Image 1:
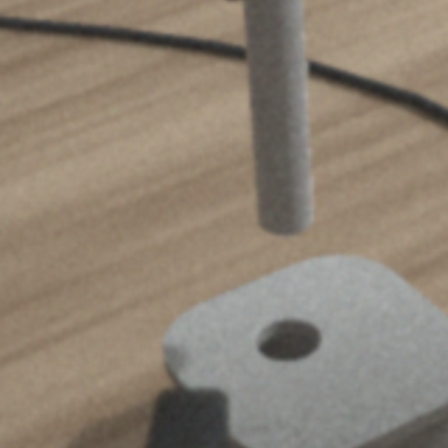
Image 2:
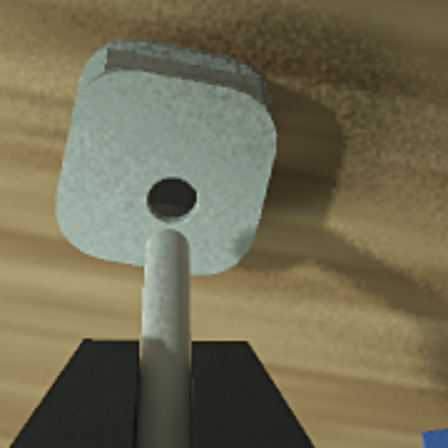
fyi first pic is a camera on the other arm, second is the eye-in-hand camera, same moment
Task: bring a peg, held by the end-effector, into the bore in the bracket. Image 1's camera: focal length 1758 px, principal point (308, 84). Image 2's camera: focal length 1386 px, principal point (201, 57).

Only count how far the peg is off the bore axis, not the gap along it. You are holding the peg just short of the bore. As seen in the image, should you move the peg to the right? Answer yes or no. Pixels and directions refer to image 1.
No

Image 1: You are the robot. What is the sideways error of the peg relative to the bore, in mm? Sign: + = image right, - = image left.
+0.6 mm

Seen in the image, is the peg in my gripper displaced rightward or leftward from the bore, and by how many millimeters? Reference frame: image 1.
Rightward, 0.6 mm
